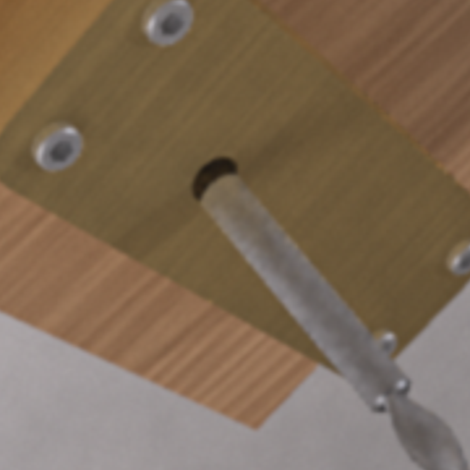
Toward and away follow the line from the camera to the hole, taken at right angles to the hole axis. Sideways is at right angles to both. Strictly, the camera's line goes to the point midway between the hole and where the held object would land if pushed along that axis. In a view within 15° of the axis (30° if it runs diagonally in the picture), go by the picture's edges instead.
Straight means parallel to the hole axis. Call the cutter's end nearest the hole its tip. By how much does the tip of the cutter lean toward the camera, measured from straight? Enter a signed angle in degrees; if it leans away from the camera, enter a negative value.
12.4°

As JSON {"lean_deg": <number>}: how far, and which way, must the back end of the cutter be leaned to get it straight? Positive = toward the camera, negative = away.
{"lean_deg": 12.4}

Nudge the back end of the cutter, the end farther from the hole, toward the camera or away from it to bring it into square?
Toward the camera
